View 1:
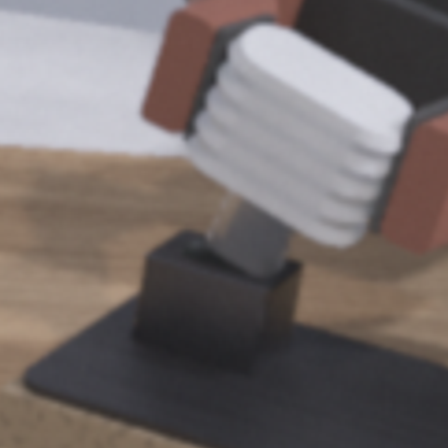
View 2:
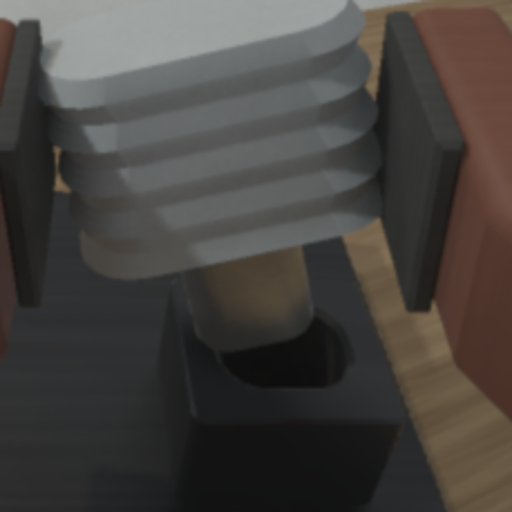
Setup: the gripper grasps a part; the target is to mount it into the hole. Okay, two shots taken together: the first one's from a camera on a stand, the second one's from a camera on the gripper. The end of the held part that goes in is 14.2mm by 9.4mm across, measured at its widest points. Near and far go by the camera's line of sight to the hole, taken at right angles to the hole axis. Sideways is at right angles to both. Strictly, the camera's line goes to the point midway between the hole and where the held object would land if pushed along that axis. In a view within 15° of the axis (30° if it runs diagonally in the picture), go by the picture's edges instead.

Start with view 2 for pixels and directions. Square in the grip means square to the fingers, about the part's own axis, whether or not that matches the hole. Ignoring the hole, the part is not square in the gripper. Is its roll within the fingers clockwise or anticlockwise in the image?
Anticlockwise
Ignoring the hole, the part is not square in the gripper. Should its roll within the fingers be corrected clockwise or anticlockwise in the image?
Clockwise
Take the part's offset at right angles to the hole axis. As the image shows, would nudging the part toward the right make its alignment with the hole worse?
No
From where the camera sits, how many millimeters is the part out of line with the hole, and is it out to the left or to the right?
4.0 mm, to the left
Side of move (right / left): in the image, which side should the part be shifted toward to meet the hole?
Right
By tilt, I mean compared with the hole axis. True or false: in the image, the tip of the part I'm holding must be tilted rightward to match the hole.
False
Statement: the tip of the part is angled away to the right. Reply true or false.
true
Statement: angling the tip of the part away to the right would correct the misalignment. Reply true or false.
false
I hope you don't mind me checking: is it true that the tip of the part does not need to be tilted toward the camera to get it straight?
Yes
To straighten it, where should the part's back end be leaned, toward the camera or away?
It should be leaned toward the camera.
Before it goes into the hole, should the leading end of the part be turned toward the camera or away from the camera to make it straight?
away
